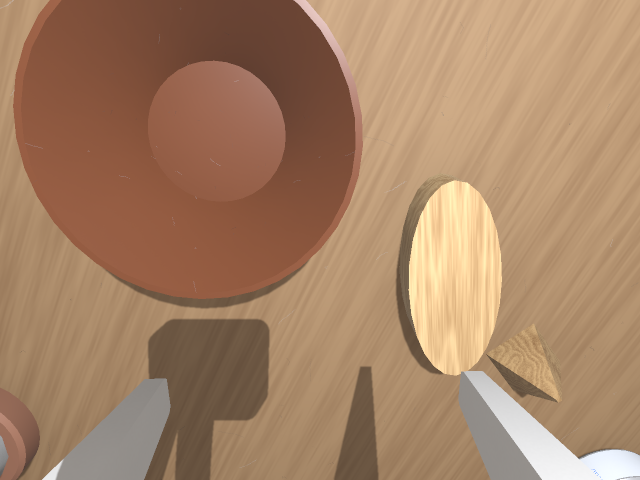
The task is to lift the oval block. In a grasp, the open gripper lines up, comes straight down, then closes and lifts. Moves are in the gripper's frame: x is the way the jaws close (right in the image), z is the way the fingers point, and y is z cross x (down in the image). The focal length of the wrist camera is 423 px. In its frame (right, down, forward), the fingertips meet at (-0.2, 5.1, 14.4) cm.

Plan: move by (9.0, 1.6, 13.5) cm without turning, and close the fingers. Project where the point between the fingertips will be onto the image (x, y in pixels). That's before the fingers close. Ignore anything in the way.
(449, 276)

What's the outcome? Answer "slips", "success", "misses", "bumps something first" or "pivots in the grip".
success
